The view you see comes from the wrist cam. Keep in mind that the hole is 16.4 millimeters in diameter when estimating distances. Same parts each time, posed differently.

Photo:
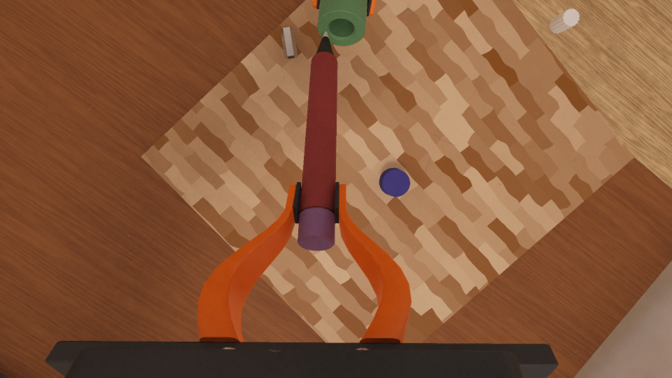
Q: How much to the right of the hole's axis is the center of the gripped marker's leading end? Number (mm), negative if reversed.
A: -10

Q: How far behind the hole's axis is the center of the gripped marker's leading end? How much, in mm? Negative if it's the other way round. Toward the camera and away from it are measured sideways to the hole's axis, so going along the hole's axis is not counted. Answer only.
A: 1

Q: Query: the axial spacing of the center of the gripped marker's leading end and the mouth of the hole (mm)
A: 3 mm

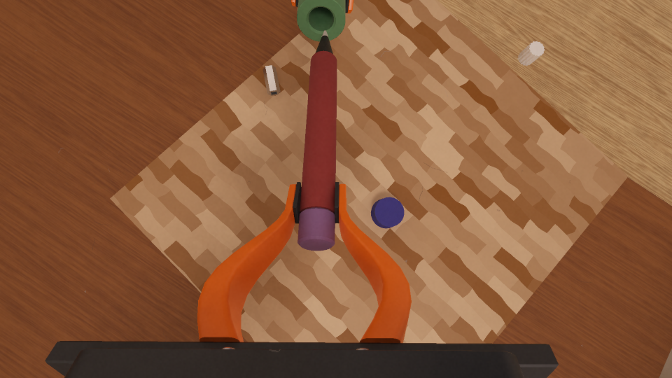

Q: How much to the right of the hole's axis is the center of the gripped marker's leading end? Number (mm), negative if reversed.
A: 3

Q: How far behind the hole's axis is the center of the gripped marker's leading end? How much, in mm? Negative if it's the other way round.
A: 4

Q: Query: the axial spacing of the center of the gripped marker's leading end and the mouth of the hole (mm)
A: 5 mm

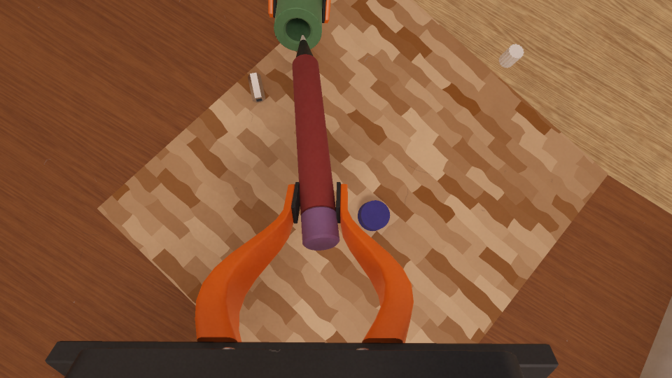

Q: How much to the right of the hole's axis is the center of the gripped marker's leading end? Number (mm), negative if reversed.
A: 3

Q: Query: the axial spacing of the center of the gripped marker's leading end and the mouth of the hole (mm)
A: 5 mm

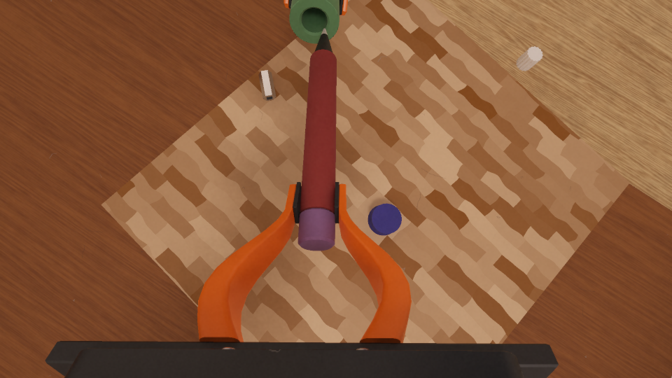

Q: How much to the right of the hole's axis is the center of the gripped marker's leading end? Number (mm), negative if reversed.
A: 7

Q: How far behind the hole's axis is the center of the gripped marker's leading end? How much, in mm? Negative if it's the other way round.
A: 4

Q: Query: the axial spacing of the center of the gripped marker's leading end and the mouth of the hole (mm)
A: 0 mm

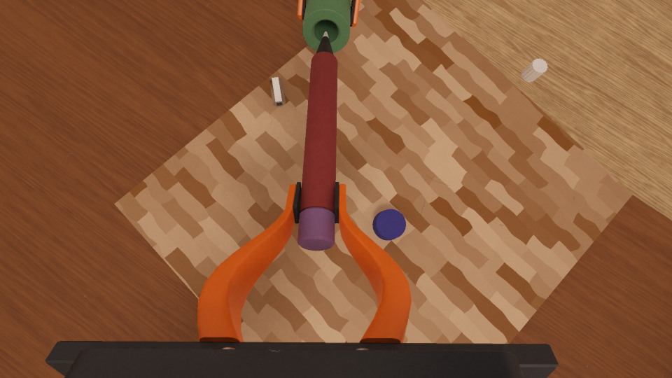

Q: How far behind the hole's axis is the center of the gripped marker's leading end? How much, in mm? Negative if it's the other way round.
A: -3

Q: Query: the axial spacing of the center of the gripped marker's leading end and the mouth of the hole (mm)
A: 4 mm

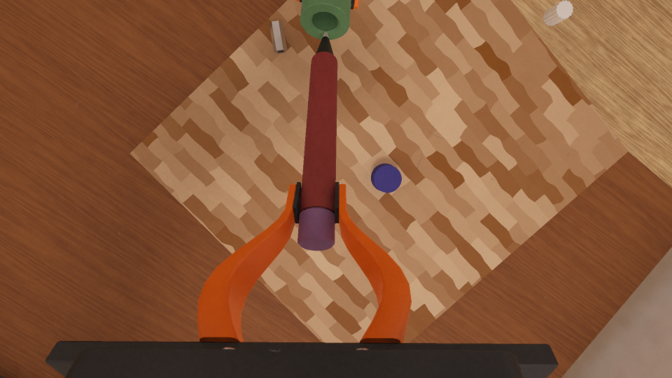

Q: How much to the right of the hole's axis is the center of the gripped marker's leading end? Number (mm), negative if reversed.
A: 1

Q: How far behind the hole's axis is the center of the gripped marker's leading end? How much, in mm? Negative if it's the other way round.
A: 5

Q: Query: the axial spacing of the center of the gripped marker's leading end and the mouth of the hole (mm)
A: 2 mm

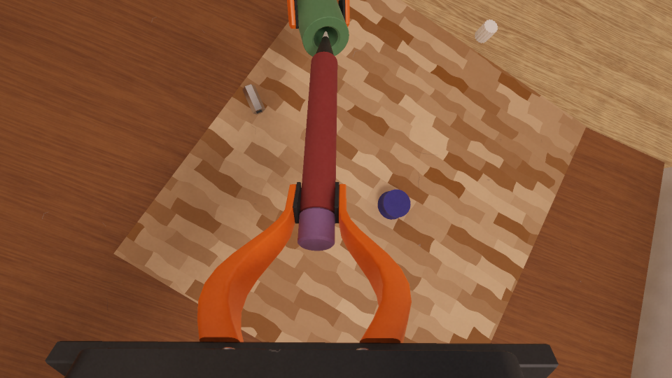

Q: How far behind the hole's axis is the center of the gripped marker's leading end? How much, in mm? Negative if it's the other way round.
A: -5

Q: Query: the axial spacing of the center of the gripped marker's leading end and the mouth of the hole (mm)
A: 0 mm

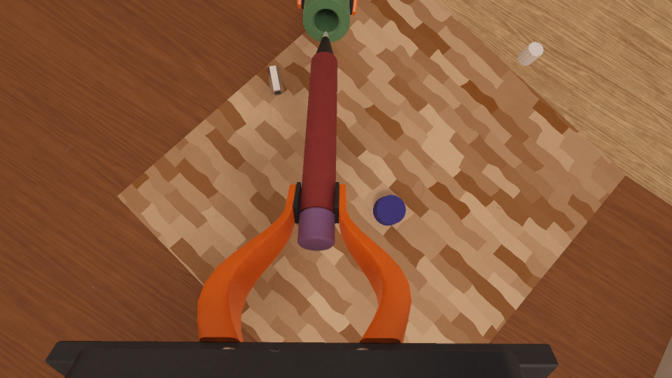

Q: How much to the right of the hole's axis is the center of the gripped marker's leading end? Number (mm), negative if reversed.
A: 0

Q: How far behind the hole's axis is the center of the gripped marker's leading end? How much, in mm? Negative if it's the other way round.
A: 0

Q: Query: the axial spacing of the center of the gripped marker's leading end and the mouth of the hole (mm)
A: 11 mm
